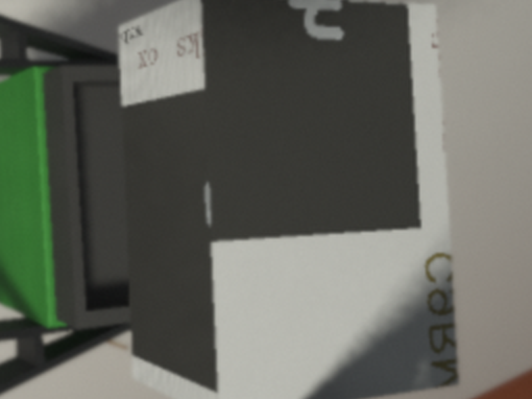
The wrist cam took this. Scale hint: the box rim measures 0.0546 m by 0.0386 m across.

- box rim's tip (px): (151, 190)
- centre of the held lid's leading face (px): (233, 195)
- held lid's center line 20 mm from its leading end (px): (314, 197)
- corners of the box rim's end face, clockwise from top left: (61, 65), (218, 64), (235, 308), (76, 329)
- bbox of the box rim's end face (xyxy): [61, 64, 235, 329]

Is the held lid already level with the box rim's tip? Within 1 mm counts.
no
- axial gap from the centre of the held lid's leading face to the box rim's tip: 0.0286 m
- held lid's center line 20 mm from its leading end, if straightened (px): (313, 196)

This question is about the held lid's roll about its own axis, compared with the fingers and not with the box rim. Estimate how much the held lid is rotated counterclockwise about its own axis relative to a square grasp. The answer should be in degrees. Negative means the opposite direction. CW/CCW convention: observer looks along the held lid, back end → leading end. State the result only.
3

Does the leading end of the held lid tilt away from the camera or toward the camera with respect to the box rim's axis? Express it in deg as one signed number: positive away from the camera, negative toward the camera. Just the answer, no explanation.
0

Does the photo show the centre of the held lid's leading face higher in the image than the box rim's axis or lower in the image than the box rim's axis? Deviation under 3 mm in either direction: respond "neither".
neither

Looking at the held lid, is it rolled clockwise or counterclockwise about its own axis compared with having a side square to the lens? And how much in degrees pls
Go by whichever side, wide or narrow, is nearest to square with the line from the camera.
counterclockwise, 3°

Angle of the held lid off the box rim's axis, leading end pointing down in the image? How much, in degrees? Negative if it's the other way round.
0

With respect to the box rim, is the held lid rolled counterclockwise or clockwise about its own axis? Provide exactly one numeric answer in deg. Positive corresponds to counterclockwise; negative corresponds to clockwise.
-1

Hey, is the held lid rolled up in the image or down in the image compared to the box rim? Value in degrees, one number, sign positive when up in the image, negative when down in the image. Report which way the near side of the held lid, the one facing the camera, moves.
1
